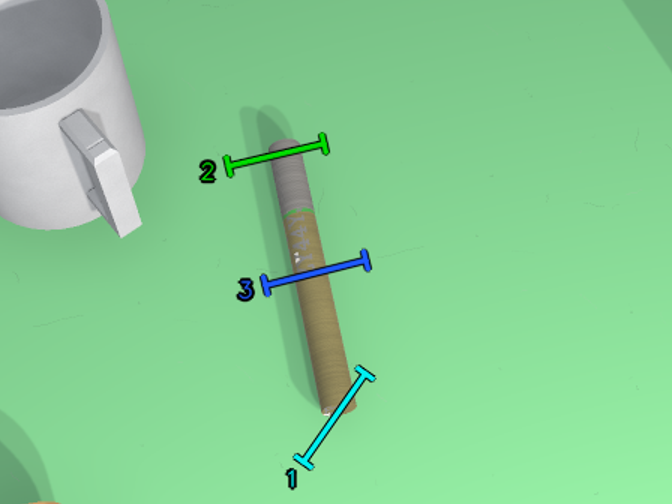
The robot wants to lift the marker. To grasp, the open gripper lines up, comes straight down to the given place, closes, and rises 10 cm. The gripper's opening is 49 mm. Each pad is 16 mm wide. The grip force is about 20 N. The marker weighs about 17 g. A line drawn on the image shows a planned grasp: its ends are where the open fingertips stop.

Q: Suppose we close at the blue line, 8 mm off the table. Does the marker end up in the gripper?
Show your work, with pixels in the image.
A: Open fingertips: [265, 285] and [365, 260]
Way in: clear.
The fingers overlap it by 8 mm from their tips.
Width at the pads: 16 mm
Once gripped, the pads press on it head-on.
Weight: about 17 g
Center of mass: [309, 270], 2 mm horizontally from the middle of where it's gripped
The pads can hold that.
Answer: Yes
